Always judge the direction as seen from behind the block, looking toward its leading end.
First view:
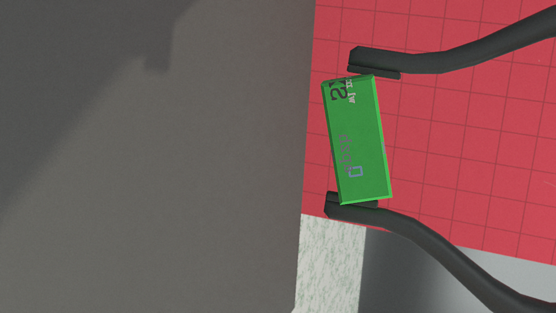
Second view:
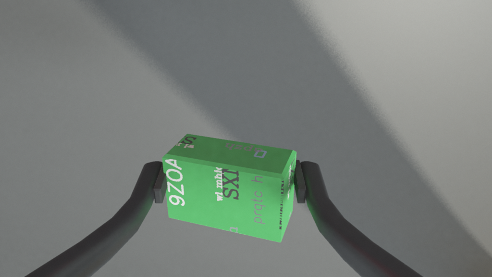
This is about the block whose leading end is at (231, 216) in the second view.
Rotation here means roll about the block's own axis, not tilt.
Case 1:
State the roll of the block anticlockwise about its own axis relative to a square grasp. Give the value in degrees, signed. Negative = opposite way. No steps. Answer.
-18

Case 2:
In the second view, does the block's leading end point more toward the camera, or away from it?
Away
